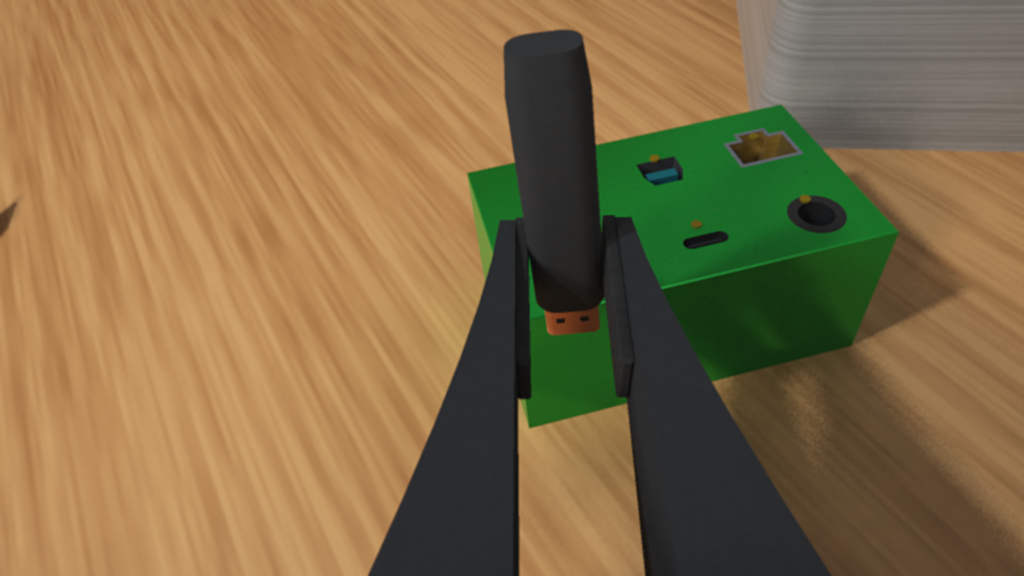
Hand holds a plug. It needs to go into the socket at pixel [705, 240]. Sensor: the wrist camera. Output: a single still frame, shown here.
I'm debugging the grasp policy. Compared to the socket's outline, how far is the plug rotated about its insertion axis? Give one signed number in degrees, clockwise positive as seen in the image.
14°

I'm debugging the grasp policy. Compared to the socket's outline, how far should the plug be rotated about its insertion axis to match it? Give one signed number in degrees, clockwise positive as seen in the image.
-14°

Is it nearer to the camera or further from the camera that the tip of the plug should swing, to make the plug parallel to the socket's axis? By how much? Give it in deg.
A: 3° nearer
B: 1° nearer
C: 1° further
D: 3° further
D

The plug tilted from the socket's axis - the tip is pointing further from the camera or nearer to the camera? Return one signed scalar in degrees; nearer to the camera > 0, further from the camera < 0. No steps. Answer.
3

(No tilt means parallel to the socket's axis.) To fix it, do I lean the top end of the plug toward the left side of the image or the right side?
Right side

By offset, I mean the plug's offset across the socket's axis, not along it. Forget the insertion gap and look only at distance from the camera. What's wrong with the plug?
Too close to the camera.
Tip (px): [573, 328]
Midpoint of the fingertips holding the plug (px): [564, 234]
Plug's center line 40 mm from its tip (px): [549, 99]
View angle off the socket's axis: 47°
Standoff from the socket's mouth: 8 mm
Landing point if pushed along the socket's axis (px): [574, 359]
